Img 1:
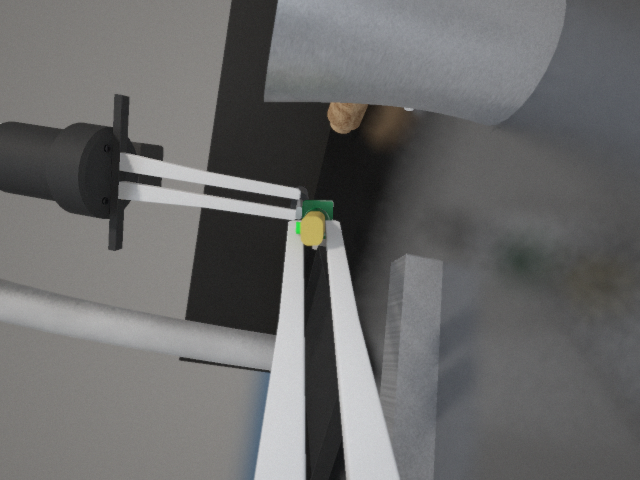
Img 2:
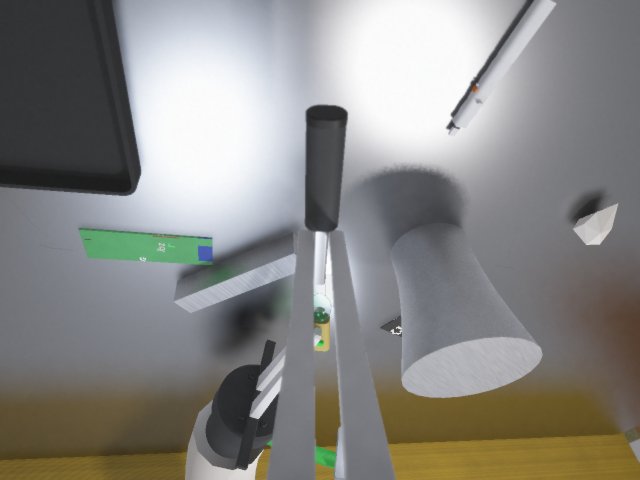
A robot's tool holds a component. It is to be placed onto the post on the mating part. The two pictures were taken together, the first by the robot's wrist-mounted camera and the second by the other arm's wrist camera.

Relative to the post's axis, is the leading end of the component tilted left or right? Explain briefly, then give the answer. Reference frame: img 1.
Leading end at [318, 218]
50 mm back along its center line: [312, 229]
If it were straight, that would be at [322, 237]
The difference has a component of 10.4 px left
At about 2.46 px/mm, that's 10.4 / 2.46 = 4.2 mm
Its rear end leans asin(4.2 / 50) = 5° that way, so its leading end points right
Final answer: Right

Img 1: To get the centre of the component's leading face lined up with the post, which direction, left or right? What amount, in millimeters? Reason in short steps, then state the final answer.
Leading end at [318, 218], post at [298, 213]
Gap along the axis ≈ 12.5 mm
Pushed straight on, it lands at [317, 214]
Its miss has a component of 18.7 px right
Scale that way ≈ 1.8 px/mm
Offset = 18.7 / 1.8 = 10.4 mm
Final answer: Left, 10.4 mm

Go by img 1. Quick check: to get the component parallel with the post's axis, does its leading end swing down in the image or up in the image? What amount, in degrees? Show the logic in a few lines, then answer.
Leading end at [318, 218]
50 mm back along its center line: [312, 229]
If it were straight, that would be at [322, 237]
The difference has a component of 8.1 px up in the image
At about 2.41 px/mm, that's 8.1 / 2.41 = 3.4 mm
Its rear end leans asin(3.4 / 50) = 4° that way, so its leading end points down in the image
Final answer: Up, 4 deg

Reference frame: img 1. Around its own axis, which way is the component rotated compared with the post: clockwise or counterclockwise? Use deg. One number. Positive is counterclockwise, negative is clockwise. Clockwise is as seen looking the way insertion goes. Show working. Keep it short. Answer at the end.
Across its leading end, its midline runs from [303, 217] to [333, 218]
Matched to the post, that would run from [304, 215] to [332, 220]
So it's rolled about 7° counterclockwise
Final answer: 7

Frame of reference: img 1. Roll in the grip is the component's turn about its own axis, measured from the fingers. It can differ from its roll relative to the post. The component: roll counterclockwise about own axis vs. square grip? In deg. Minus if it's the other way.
0
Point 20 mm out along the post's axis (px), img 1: [298, 218]
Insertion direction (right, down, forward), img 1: [-0.04, -0.21, 0.98]
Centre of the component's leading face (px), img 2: [318, 282]
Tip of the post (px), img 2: [318, 282]
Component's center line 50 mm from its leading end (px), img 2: [320, 340]
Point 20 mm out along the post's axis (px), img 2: [317, 306]
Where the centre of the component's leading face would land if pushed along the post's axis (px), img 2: [319, 267]

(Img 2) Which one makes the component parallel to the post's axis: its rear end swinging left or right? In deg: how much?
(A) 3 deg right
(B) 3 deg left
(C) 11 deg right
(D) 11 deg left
B

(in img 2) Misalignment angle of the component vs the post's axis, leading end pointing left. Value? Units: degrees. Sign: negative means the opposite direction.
3
